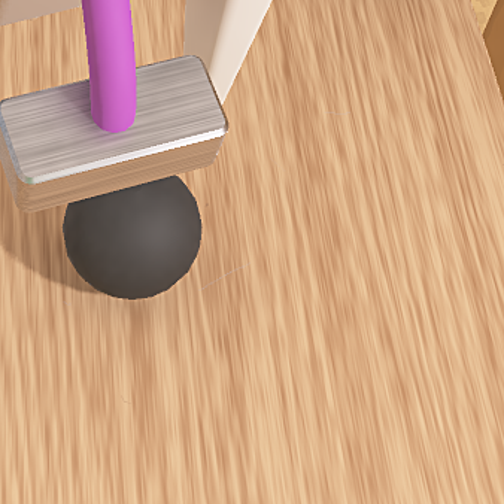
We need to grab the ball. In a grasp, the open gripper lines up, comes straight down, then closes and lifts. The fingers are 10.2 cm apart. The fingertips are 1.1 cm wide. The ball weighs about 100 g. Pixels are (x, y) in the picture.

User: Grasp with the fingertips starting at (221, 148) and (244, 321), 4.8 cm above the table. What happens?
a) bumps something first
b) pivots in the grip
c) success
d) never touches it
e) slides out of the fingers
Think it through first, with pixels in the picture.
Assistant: Way in: clear.
Between the pads: nothing. They close 1.0 cm to the side of it.
Answer: d
